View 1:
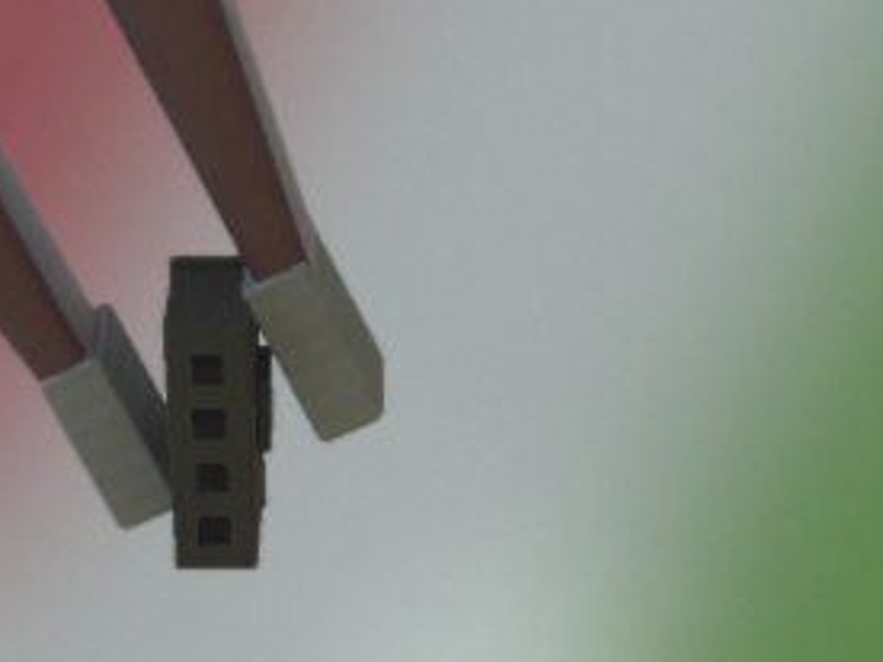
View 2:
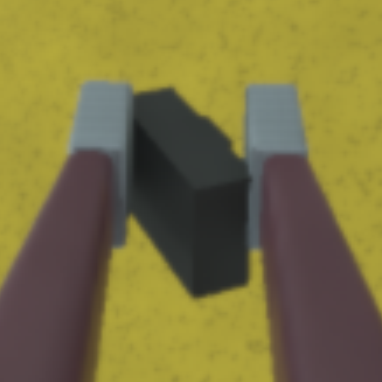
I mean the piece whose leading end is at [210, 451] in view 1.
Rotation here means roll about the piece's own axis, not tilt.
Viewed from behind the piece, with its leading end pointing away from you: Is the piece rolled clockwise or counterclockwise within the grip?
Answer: counterclockwise
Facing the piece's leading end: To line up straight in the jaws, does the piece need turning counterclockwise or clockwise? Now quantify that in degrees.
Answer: counterclockwise, 24°
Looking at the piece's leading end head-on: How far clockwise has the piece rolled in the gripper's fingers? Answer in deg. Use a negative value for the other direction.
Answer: 24
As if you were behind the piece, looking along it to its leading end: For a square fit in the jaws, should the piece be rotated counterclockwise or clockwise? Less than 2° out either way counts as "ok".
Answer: clockwise
